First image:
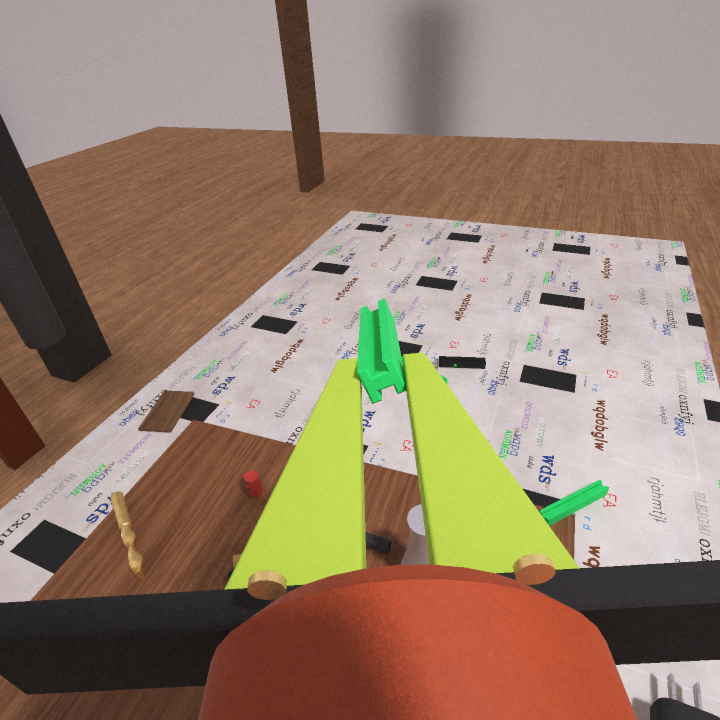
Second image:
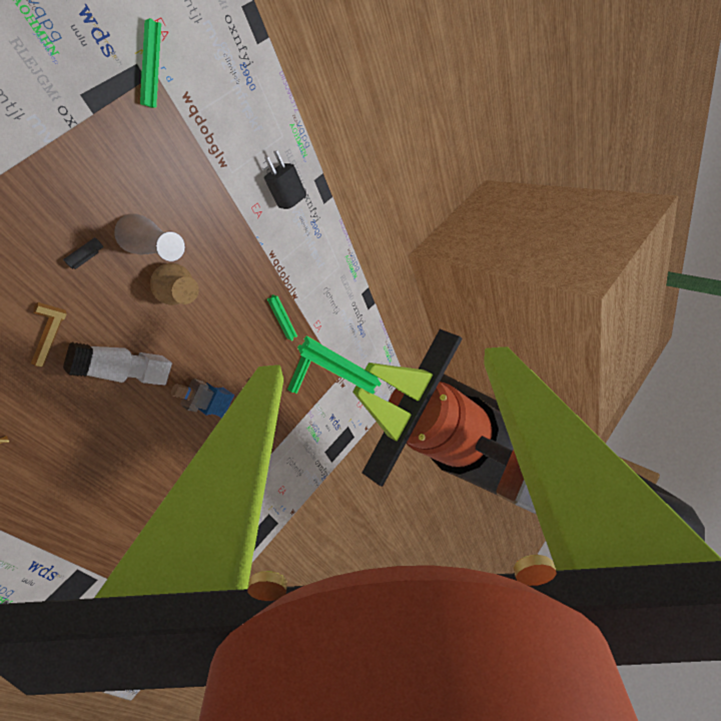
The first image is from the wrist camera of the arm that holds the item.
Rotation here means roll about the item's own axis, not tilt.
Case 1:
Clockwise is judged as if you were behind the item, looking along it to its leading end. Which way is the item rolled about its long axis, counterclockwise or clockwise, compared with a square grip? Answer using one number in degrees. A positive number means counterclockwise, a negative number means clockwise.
+19
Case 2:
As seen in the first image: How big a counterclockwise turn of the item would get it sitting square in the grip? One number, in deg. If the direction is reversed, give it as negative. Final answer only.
-19
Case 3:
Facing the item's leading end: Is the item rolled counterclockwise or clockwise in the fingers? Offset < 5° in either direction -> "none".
clockwise
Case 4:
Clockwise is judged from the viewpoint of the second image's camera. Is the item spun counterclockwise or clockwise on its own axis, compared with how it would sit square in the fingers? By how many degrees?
clockwise, 19°
